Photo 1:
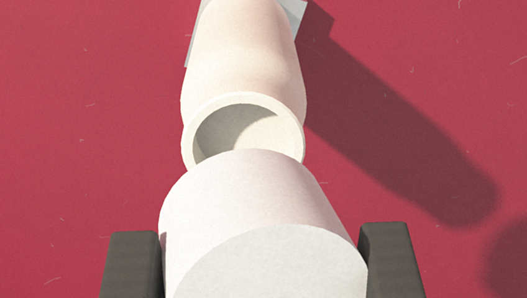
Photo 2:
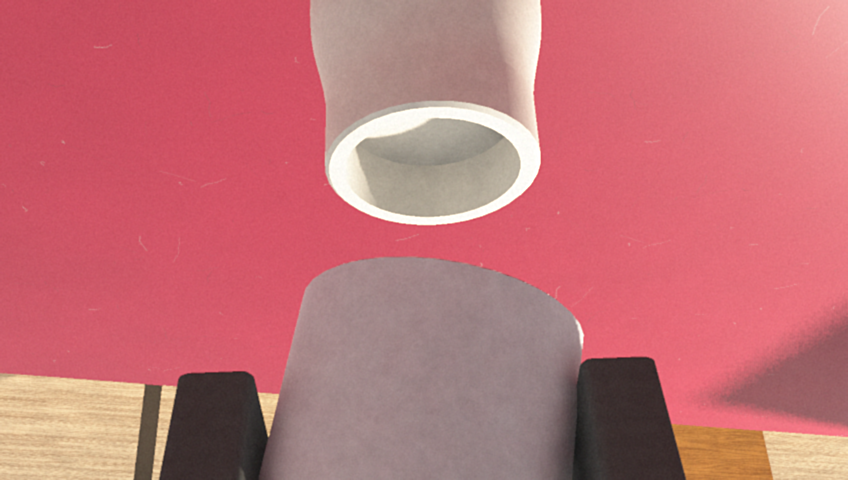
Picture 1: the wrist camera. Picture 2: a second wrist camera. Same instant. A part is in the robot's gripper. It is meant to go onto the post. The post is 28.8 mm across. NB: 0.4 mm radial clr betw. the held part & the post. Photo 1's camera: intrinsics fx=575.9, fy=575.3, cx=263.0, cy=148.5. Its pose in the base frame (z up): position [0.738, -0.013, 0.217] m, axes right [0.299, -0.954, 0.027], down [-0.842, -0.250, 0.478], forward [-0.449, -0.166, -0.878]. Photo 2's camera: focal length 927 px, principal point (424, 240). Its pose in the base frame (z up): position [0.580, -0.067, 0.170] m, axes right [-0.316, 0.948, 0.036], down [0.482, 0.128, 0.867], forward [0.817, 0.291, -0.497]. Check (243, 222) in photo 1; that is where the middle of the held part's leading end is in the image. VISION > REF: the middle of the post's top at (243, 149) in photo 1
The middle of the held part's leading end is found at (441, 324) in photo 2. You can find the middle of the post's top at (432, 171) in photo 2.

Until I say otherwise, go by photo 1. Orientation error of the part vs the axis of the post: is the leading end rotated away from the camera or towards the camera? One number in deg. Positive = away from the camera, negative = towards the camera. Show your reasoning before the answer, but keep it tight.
Leading end at (243, 222)
20 mm back along its center line: (266, 289)
If it were straight, that would be at (243, 292)
The difference has a component of 1.4 px towards the camera
At about 4.55 px/mm, that's 1.4 / 4.55 = 0.3 mm
Its tail end leans asin(0.3 / 20) = 1° that way, so its leading end points away from the camera
Answer: 1
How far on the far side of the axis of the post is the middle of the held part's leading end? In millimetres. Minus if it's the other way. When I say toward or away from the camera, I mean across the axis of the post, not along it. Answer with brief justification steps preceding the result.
Photo 1: leading end at (243, 222), post at (243, 149)
Photo 2: leading end at (441, 324), post at (432, 171)
Let g be the gap along the axis, d the offset away from photo 1's camera, and s the offset to the right in photo 1
s ≈ 0.1 mm
In photo 1 it looks 14.3 mm out along the axis: 0.48 g + 0.88 d = 14.3
In photo 2 it looks 18.0 mm out along the axis: 0.83 g - 0.56 d - 0.04 s = 18.0
Solving: g = 23.9 mm, d = 3.2 mm
Answer: 3.2
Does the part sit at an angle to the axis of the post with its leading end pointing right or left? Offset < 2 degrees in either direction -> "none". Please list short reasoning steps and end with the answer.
Leading end at (243, 222)
20 mm back along its center line: (266, 289)
If it were straight, that would be at (243, 292)
The difference has a component of 22.9 px right
At about 5.99 px/mm, that's 22.9 / 5.99 = 3.8 mm
Its tail end leans asin(3.8 / 20) = 11° that way, so its leading end points left
Answer: left
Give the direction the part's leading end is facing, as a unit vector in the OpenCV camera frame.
[-0.22, -0.46, 0.86]
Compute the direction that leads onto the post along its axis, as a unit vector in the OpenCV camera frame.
[-0.03, -0.48, 0.88]
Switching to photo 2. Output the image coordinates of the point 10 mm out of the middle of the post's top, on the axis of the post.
(436, 236)
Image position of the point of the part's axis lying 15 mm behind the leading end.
(421, 447)
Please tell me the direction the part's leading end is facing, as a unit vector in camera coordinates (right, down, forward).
[0.16, -0.86, 0.48]
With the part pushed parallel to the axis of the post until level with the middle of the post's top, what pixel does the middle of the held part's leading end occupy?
(433, 157)
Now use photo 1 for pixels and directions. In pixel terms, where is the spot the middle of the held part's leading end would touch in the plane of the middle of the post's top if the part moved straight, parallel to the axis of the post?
(243, 161)
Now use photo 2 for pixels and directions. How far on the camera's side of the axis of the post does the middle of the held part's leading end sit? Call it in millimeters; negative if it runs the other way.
3.2
